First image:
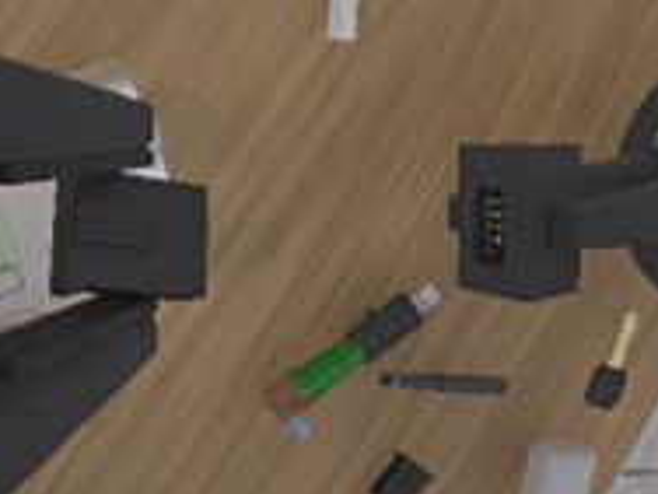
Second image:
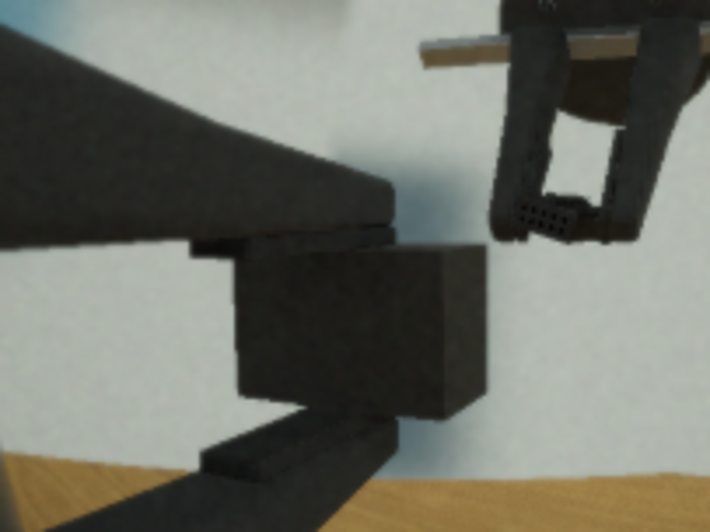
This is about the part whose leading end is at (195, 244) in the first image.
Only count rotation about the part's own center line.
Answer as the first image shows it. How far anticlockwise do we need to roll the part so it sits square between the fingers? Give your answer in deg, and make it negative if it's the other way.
-16
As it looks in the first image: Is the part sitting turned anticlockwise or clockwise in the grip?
anticlockwise
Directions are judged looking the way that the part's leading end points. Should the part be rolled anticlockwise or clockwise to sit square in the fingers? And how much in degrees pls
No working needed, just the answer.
16° clockwise
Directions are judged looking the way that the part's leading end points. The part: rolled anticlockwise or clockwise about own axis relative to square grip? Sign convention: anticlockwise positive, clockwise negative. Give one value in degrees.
16
